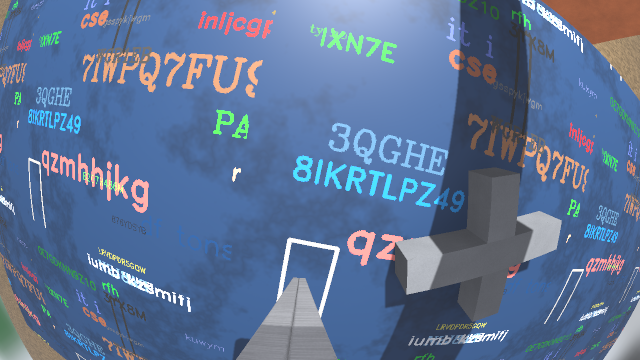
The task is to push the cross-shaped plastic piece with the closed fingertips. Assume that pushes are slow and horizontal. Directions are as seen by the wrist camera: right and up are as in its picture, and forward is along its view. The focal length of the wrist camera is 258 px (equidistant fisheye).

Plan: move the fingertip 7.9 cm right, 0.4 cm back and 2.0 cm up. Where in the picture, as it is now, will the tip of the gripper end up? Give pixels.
(455, 244)

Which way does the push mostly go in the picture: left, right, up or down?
right

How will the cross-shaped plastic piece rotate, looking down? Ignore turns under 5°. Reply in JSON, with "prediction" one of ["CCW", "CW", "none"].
{"prediction": "CW"}

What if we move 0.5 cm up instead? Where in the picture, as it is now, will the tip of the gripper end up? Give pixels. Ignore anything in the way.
(299, 277)

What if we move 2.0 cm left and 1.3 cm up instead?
(259, 262)

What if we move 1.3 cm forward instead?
(300, 277)

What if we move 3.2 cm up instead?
(298, 224)
